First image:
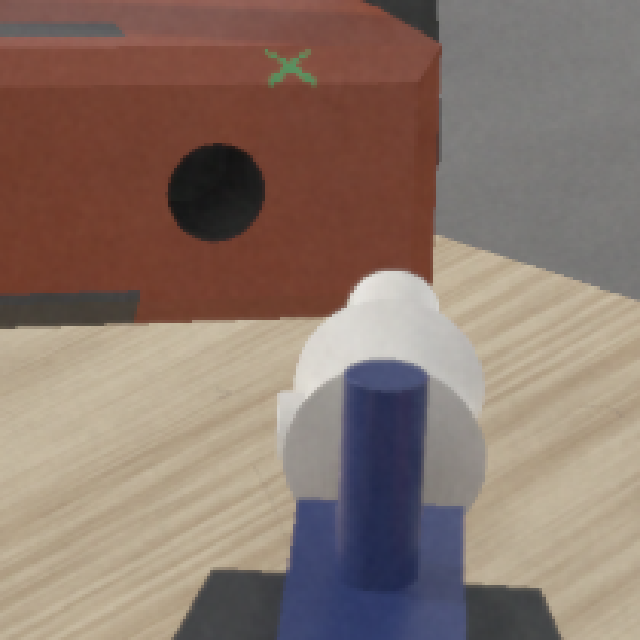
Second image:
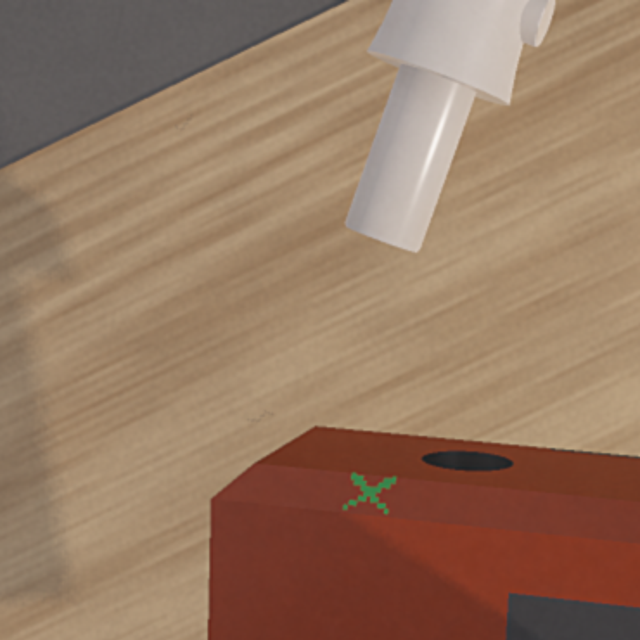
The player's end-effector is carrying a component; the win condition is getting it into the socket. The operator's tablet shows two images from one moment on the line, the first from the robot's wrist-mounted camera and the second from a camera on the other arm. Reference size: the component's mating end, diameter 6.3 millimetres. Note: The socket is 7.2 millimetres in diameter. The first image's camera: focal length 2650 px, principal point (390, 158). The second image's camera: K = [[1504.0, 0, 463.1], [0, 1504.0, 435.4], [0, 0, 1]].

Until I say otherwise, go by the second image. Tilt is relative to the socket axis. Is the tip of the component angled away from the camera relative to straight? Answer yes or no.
no
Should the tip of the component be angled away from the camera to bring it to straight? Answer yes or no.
yes
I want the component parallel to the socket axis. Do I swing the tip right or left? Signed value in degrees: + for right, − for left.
17
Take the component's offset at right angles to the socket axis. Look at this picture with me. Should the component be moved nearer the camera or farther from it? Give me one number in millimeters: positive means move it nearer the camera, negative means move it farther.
+7 mm
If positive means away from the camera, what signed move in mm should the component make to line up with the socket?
-7 mm
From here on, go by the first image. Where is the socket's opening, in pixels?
(216, 192)
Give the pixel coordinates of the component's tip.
(393, 313)
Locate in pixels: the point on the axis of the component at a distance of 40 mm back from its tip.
(377, 581)
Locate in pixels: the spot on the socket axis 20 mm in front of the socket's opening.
(278, 259)
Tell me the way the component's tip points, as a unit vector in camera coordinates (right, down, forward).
[0.02, -0.29, 0.96]
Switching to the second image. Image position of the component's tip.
(381, 239)
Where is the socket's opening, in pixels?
(467, 460)
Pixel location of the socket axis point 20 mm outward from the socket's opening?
(482, 199)
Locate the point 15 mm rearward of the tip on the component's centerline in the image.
(446, 56)
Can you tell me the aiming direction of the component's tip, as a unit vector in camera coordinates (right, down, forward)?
[-0.34, 0.93, 0.15]
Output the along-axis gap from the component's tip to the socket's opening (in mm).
16 mm
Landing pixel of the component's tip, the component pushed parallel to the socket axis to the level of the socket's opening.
(372, 438)
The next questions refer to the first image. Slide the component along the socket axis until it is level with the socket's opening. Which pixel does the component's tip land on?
(335, 256)
